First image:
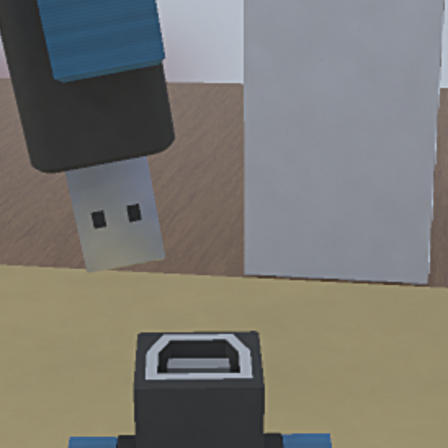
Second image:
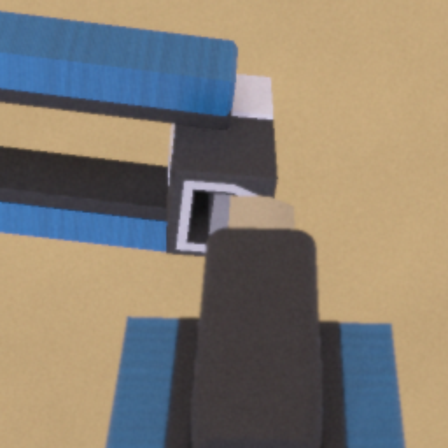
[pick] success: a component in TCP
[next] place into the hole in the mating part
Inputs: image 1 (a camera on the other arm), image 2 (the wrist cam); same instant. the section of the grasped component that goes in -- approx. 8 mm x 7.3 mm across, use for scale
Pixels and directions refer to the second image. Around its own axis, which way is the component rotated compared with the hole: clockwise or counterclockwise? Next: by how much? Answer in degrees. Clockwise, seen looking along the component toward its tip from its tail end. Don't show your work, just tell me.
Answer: counterclockwise, 6 degrees
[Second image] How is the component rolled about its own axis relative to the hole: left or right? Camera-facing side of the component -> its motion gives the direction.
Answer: left
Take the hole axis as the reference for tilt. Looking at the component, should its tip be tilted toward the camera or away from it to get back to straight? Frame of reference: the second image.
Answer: toward
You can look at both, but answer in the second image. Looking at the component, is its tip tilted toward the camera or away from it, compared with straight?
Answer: away
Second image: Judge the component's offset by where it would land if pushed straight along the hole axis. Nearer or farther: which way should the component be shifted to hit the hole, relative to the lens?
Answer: Farther
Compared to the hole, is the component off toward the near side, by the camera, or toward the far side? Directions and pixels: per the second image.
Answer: Toward the near side, 6.8 mm.
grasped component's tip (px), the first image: (124, 252)
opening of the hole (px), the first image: (198, 356)
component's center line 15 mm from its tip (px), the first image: (96, 114)
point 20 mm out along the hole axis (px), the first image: (195, 172)
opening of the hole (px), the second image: (220, 218)
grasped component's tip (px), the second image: (261, 225)
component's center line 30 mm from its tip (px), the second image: (257, 380)
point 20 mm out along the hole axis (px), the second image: (223, 328)
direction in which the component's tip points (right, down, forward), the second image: [0.02, -0.55, 0.84]
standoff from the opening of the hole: 10.3 mm
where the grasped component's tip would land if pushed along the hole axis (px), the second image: (258, 172)
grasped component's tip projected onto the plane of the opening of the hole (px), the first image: (128, 341)
